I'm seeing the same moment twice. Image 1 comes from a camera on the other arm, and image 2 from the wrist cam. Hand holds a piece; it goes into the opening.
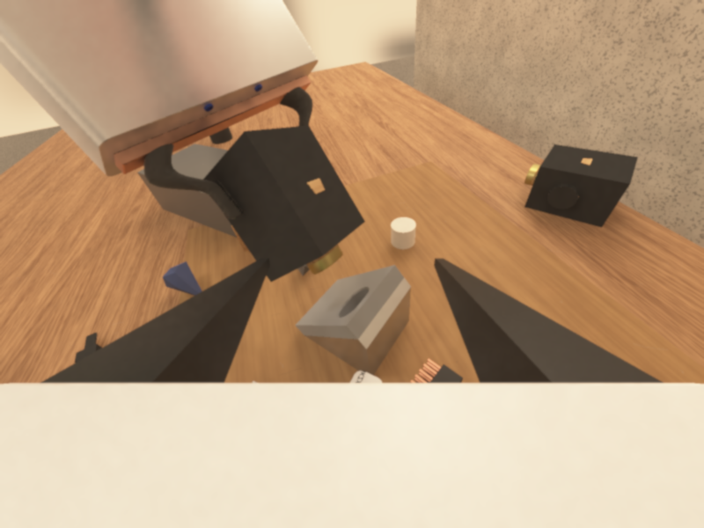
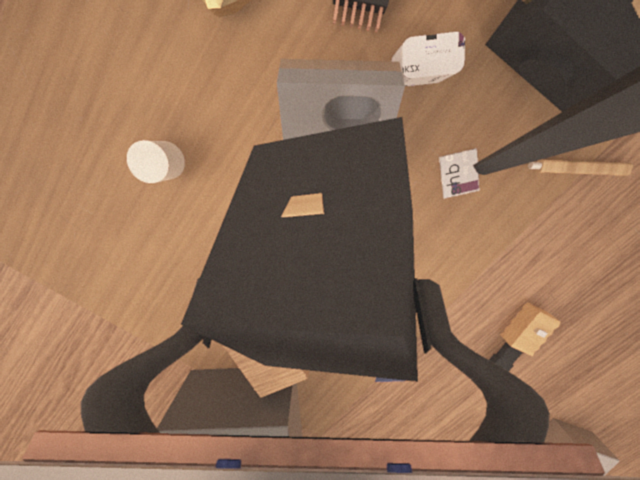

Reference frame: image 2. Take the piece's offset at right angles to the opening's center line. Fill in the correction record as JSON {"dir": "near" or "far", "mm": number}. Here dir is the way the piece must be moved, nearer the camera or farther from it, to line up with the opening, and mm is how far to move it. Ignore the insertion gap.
{"dir": "near", "mm": 2.4}
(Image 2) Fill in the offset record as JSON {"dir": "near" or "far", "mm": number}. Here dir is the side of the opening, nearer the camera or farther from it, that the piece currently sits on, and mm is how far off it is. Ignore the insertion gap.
{"dir": "far", "mm": 2.4}
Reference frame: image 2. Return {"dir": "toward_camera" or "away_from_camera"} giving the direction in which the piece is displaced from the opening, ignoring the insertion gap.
{"dir": "away_from_camera"}
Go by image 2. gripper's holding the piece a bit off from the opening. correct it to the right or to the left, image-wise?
to the right
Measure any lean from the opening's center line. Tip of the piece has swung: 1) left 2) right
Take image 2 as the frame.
2
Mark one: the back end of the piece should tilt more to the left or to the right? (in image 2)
right
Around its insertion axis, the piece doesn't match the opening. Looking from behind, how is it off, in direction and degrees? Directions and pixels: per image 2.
Counter-clockwise by 19.5°
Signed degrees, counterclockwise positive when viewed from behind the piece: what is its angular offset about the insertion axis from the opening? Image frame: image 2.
+19.5
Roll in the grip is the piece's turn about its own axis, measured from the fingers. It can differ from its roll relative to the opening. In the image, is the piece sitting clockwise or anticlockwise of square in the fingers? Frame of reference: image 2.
anticlockwise
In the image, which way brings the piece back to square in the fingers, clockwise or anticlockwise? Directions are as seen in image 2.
clockwise
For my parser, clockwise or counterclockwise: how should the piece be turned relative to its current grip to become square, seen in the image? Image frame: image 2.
clockwise
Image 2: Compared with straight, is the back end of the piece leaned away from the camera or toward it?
Toward the camera
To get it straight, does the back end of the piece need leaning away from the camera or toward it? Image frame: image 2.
Away from the camera
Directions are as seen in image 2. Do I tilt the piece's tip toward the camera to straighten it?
Yes.
